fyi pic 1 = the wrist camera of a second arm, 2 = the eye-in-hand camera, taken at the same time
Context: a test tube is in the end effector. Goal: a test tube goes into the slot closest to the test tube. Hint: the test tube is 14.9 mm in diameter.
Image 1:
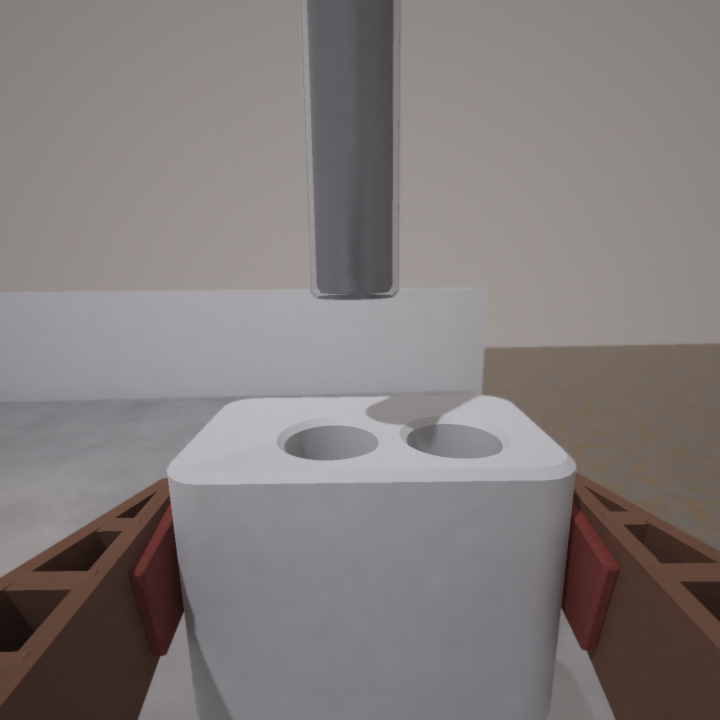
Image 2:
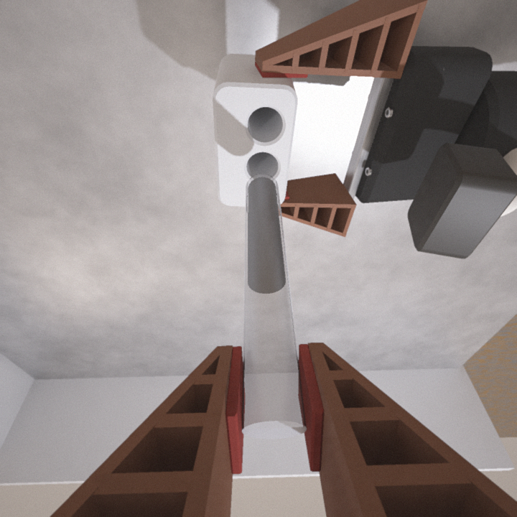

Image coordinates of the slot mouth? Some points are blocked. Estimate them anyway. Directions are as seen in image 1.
[331, 436]

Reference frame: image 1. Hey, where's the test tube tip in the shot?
[354, 296]

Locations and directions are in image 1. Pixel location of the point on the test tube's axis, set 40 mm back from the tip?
[350, 24]

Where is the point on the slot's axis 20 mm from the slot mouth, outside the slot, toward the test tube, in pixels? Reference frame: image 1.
[328, 324]

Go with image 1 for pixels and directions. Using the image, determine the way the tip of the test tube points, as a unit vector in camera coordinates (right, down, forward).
[0.01, 0.98, 0.22]

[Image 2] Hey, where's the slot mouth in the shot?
[262, 168]

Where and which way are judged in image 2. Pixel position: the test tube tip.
[261, 187]

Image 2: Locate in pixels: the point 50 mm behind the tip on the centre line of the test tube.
[266, 269]

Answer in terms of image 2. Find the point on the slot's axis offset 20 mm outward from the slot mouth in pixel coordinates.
[263, 190]

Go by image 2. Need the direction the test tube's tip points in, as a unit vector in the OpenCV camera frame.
[-0.02, -0.72, 0.69]

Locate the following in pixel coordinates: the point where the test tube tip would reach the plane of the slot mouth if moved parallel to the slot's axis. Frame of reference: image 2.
[260, 160]

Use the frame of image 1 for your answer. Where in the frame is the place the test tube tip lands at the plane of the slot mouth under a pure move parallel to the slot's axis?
[356, 433]

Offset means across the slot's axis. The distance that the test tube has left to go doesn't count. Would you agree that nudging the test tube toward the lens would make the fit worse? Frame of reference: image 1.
No

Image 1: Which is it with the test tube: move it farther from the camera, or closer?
Move it closer to the camera, 1.1 mm.

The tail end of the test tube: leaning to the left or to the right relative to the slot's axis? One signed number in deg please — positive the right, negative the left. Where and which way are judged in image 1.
0
